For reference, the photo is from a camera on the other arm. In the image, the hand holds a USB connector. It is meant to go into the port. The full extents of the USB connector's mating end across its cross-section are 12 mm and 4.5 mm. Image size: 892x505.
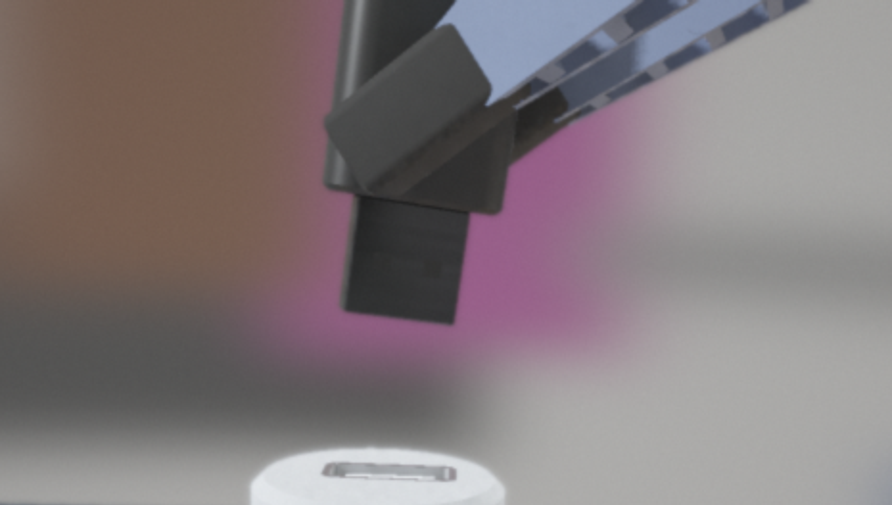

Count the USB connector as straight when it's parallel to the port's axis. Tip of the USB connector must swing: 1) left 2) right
2
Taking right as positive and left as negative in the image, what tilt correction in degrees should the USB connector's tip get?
6°
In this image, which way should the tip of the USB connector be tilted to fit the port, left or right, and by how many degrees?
Right, 6 degrees
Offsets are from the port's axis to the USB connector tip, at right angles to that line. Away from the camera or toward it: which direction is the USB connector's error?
Away from the camera.
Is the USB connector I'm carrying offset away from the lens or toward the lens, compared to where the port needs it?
It's offset away from the lens.
